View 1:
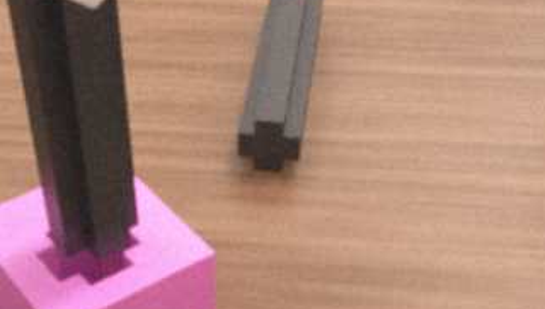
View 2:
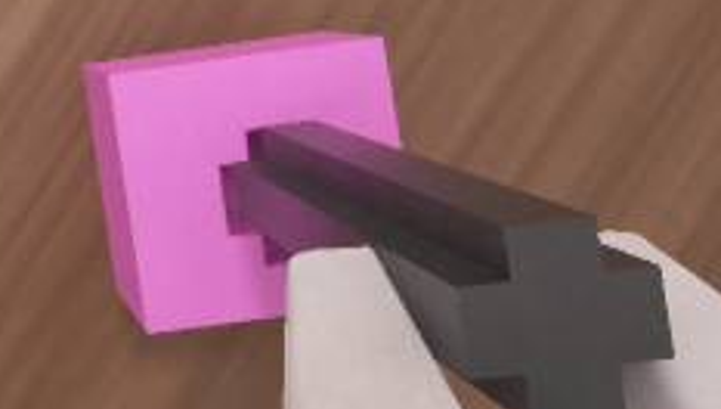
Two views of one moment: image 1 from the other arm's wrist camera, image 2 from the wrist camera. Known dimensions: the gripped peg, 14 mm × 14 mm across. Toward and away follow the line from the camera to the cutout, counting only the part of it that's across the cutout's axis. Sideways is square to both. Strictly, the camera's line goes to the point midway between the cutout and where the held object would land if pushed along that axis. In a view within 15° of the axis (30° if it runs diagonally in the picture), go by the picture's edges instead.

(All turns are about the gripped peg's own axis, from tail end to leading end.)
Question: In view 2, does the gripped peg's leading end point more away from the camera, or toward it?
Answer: Away
